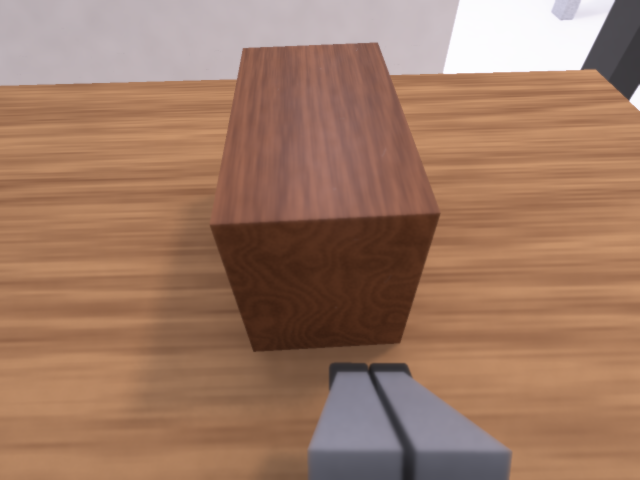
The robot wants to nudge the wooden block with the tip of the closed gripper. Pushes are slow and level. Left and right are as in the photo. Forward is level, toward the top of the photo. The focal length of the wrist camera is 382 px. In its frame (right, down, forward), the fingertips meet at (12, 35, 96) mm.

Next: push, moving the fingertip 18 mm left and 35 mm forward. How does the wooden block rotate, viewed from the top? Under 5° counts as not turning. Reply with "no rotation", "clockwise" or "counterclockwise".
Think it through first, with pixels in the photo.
The push goes from (368, 377) to (302, 268).
In the photo, it goes mostly up.
The center of mass is at (318, 190).
The push's line passes left of the center of mass.
Pushing up, left of the center of mass, turns it clockwise.
Answer: clockwise
